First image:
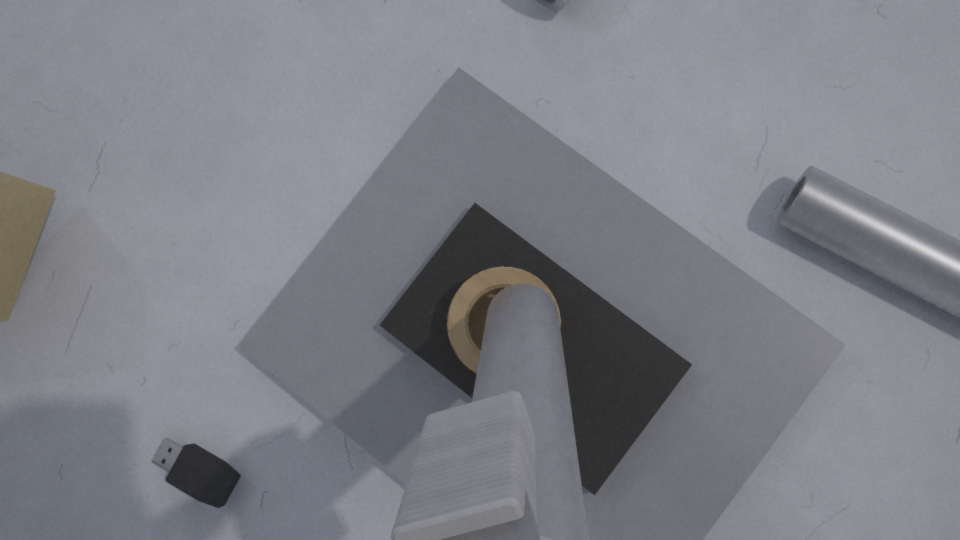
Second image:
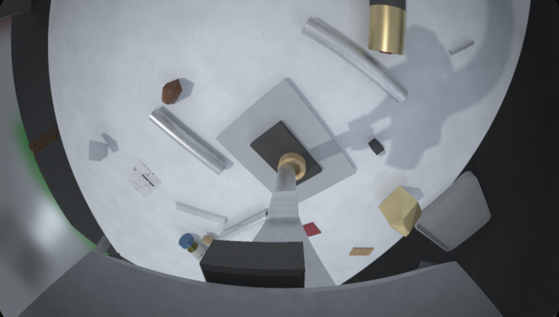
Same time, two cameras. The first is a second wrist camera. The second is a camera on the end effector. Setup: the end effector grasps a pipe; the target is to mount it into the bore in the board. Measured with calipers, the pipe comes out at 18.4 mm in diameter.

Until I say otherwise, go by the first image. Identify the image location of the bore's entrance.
(503, 322)

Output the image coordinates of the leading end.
(522, 318)

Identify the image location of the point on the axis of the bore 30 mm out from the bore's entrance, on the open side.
(496, 314)

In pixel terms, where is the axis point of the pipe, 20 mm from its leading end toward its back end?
(522, 342)

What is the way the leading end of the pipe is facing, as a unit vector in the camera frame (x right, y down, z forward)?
[0.05, -0.22, 0.97]

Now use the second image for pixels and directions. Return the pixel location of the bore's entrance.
(291, 170)

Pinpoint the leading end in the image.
(286, 172)

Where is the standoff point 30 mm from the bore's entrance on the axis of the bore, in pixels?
(289, 188)

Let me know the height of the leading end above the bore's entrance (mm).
5.1

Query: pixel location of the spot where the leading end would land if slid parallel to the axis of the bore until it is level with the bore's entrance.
(286, 169)

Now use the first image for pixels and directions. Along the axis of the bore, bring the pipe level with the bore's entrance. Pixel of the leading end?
(523, 319)

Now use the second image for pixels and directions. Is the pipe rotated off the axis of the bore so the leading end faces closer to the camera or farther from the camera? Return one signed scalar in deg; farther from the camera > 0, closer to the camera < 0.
+20.5

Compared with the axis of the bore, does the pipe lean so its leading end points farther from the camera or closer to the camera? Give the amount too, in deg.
20.5 deg farther

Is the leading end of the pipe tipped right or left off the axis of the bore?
left

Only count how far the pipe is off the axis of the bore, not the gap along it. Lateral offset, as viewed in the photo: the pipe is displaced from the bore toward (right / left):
Left

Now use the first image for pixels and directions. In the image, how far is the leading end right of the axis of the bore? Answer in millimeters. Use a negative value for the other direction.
+5.2

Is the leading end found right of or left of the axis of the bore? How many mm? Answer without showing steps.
5.2 mm right
